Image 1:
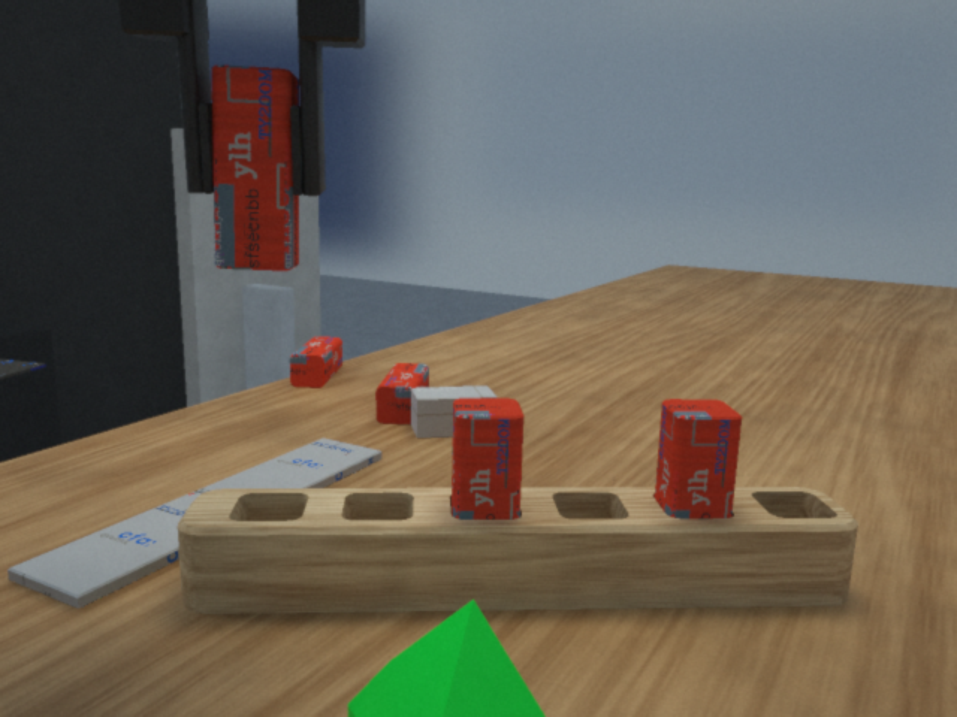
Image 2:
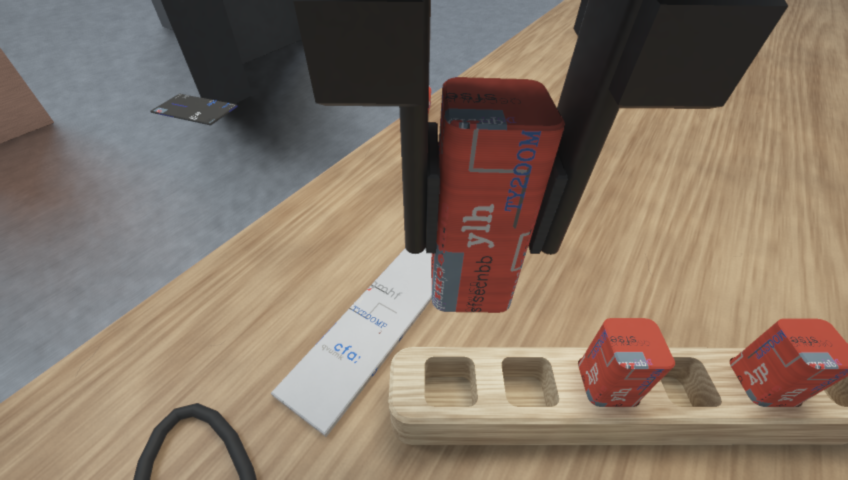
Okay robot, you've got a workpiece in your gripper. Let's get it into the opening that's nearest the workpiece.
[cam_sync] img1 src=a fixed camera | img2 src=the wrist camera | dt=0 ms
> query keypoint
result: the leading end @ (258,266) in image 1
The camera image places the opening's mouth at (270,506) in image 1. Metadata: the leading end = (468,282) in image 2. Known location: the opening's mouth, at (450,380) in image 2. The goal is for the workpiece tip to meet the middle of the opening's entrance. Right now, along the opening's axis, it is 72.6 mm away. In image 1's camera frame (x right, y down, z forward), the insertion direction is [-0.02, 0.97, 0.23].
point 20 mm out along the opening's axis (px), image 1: (267,442)
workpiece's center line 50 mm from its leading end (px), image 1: (257,74)
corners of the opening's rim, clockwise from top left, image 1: (241,492), (310,492), (301,520), (226,521)
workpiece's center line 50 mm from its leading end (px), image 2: (499,102)
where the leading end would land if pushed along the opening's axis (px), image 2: (452,396)
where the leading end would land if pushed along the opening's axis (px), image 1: (267,515)

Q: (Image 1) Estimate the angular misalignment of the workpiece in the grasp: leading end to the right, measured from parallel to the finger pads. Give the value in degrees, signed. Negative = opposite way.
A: -1

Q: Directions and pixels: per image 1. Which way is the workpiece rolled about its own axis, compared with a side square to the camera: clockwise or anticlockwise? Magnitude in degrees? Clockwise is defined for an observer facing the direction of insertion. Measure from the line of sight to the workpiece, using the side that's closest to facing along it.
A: clockwise, 10°

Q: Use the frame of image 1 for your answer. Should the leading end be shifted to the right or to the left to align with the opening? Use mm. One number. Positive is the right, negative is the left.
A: 0.8

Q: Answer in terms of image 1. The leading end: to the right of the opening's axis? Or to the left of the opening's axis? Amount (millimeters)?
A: left, 0.8 mm

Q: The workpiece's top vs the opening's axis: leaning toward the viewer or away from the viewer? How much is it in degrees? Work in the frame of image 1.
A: away, 2°

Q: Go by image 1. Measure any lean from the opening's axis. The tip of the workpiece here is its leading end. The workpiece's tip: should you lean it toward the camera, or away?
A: away

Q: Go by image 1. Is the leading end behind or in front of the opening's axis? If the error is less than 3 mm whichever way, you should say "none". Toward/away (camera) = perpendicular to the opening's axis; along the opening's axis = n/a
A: in front

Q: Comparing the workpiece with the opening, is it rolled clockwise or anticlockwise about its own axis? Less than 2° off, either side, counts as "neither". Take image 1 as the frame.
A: neither

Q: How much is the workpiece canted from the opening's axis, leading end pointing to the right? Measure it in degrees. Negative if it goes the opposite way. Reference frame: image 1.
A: -2

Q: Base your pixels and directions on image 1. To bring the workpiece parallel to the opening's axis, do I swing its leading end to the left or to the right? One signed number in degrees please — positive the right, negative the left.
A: 2

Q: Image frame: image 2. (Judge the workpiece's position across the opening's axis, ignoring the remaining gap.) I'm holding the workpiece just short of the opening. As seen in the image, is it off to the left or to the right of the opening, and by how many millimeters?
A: To the right, 1.5 mm
